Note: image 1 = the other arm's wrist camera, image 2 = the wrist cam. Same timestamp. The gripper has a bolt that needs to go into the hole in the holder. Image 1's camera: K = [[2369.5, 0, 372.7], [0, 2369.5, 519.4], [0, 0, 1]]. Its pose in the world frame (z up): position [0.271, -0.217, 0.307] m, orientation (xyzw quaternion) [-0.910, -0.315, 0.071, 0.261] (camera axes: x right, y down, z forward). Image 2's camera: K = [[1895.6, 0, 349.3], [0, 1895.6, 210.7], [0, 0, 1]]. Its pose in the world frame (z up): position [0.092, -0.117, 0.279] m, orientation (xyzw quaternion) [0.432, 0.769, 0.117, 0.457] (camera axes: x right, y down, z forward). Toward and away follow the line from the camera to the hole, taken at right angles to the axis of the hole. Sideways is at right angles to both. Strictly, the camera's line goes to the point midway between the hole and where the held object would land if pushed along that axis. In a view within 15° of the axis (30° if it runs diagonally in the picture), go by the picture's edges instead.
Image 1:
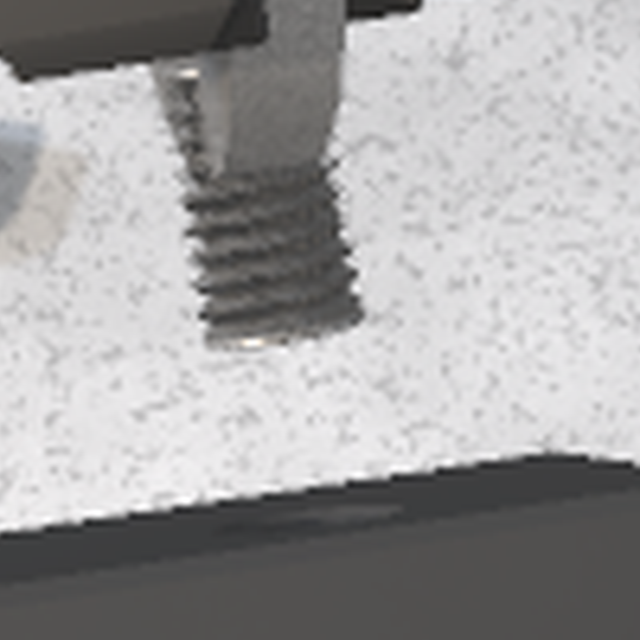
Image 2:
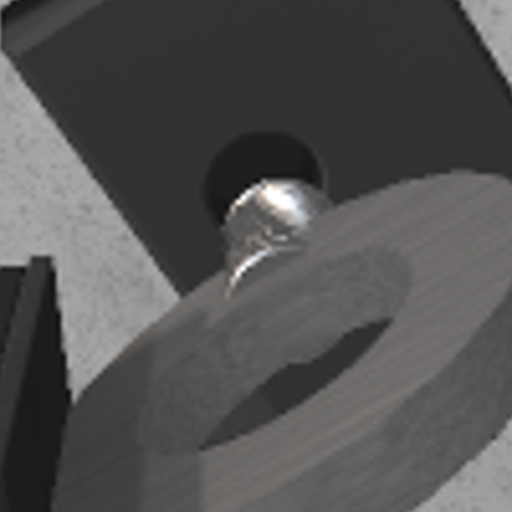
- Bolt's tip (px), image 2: (282, 232)
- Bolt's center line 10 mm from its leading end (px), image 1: (255, 161)
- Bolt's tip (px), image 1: (284, 333)
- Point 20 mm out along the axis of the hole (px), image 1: (262, 176)
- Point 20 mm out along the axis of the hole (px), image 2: (302, 270)
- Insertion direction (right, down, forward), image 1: [0.13, 0.99, 0.10]
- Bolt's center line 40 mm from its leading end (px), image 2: (301, 453)
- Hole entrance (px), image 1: (307, 519)
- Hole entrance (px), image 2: (266, 189)
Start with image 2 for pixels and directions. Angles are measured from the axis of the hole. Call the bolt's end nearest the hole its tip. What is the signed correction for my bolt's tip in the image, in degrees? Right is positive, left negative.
-7°
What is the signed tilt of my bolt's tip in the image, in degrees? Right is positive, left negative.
7°
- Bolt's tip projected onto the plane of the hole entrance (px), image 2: (264, 190)
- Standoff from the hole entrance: 11 mm
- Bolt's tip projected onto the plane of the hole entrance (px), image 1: (308, 519)
